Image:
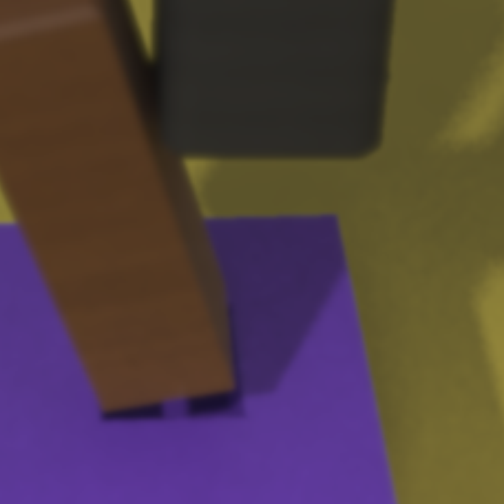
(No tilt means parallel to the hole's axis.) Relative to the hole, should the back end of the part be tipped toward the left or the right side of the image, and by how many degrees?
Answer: Toward the right side, 16 degrees
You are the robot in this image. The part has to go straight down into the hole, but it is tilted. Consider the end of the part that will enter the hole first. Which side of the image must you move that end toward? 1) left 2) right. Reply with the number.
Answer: 1
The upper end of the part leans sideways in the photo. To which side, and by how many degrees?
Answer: Left, 16°
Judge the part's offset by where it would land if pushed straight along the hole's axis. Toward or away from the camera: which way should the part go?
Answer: Away from the camera
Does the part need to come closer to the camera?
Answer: No.
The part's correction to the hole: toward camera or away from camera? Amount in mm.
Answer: Away from camera, 1.6 mm.
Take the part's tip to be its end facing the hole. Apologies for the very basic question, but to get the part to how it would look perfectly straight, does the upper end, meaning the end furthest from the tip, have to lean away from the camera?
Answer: Yes
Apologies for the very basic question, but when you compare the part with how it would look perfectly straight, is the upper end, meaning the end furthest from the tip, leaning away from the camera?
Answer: No
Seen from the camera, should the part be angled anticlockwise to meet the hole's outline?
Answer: Yes
